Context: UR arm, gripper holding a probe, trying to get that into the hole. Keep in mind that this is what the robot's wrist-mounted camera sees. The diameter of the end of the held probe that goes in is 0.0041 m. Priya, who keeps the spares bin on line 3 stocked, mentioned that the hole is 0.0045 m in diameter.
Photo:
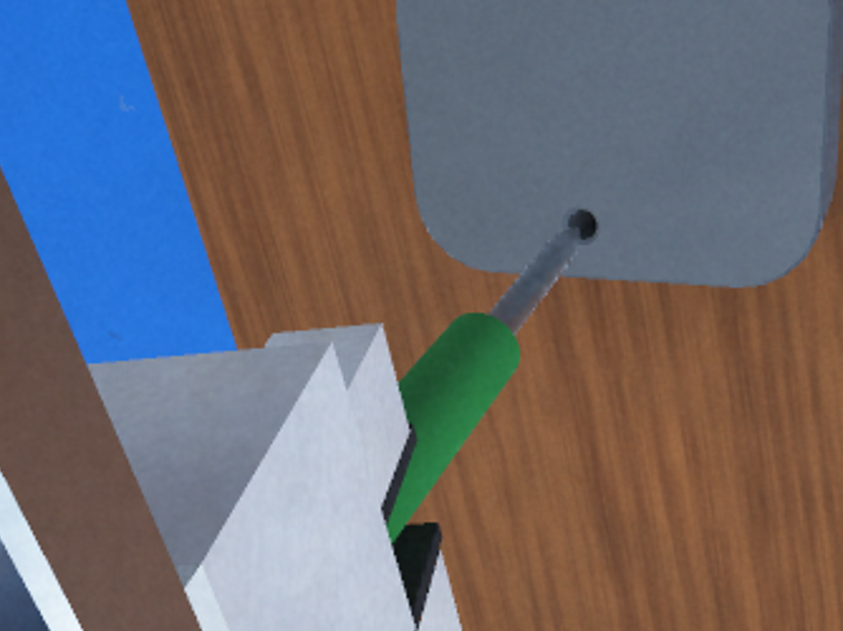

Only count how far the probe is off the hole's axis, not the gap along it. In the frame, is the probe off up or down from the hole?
up
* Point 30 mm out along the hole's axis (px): [504, 285]
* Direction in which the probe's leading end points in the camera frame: [0.25, -0.49, 0.83]
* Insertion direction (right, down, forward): [0.26, -0.36, 0.90]
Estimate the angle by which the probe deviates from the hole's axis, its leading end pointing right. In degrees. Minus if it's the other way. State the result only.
0
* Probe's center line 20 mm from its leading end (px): [528, 290]
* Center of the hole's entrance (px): [580, 225]
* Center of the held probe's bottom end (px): [577, 229]
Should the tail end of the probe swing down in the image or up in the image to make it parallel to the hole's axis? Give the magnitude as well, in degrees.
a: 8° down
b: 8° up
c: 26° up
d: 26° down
b
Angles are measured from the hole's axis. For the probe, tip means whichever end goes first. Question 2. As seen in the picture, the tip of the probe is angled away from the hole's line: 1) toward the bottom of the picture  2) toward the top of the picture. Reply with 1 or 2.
2
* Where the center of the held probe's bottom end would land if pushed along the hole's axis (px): [589, 219]
